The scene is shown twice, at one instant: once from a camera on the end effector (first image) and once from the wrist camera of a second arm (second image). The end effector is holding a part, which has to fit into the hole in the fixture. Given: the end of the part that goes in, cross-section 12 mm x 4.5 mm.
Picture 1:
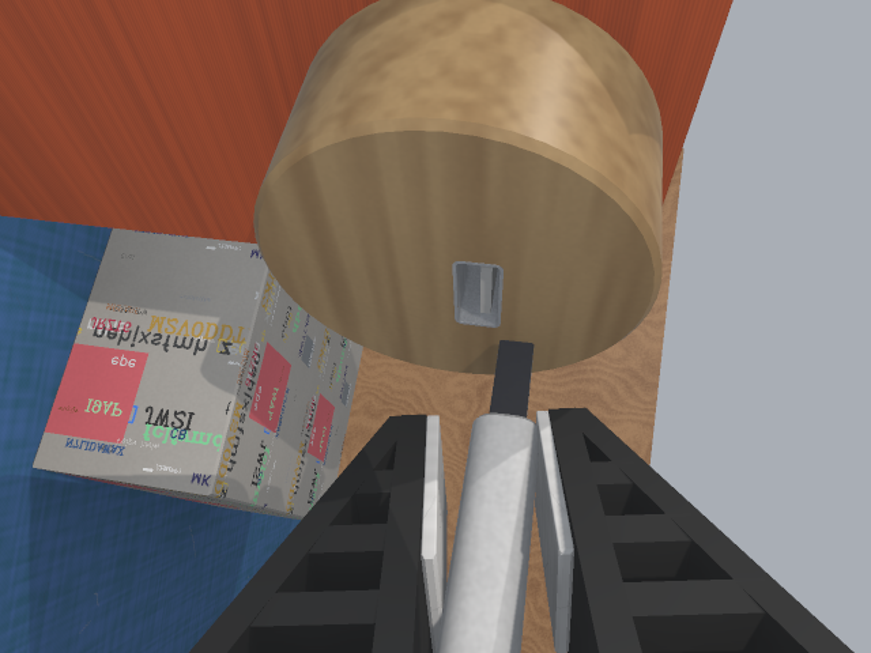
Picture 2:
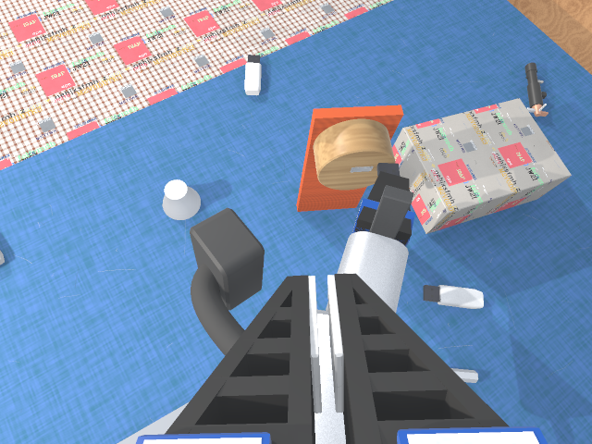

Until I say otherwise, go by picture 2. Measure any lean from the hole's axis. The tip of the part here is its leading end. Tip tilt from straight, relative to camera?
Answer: 2° away from the camera.
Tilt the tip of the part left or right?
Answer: Left
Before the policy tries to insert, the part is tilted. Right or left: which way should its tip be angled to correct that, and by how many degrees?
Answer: Left, 6 degrees
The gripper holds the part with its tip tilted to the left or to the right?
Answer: The tip is tilted to the right.
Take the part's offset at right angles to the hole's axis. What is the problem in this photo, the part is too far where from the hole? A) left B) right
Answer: B
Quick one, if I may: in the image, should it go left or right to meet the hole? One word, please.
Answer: left
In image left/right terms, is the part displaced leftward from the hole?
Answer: No
